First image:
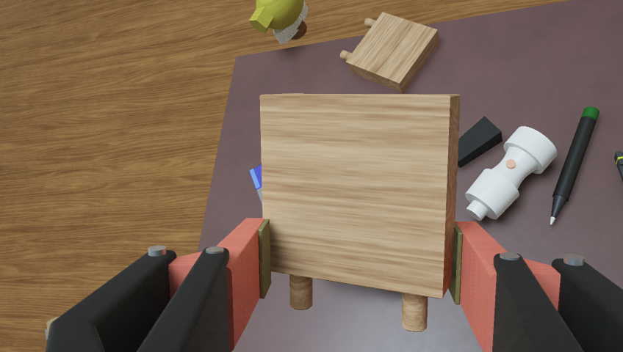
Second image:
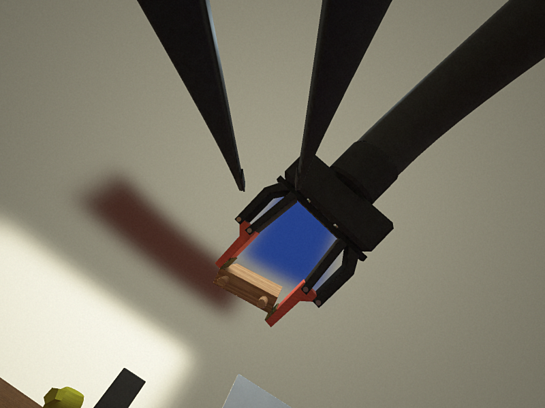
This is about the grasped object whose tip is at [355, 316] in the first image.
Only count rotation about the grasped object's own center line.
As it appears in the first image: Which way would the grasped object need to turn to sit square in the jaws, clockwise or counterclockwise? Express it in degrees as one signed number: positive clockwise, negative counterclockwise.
-20

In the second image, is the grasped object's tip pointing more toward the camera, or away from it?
toward
